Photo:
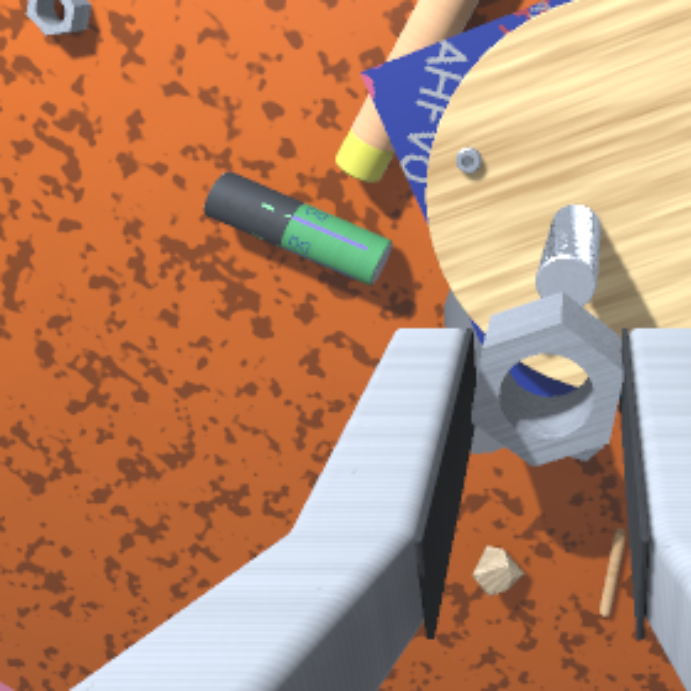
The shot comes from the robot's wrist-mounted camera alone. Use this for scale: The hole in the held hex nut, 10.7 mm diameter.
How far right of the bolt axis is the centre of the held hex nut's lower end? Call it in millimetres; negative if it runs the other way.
-0.3
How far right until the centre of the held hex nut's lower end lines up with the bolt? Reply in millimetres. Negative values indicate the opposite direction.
0.3
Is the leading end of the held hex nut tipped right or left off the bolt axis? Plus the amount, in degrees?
left, 3°
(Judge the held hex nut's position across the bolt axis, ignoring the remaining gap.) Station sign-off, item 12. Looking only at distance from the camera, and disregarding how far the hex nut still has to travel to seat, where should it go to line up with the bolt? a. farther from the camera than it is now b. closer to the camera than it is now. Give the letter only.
a
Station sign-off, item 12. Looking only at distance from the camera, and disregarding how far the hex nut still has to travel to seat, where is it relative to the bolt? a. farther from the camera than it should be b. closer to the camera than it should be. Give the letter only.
b
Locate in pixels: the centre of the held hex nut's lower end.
[549, 358]
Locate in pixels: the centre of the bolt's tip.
[565, 284]
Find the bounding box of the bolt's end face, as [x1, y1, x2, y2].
[535, 256, 596, 311]
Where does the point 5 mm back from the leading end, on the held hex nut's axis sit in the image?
[548, 380]
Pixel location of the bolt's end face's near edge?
[570, 256]
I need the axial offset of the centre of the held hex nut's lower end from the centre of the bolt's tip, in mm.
25.4 mm
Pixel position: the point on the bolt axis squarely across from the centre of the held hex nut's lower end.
[551, 367]
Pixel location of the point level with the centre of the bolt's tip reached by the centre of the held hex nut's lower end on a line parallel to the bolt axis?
[564, 277]
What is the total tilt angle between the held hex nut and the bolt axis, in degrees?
3°
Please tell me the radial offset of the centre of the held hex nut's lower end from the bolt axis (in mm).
1.2 mm
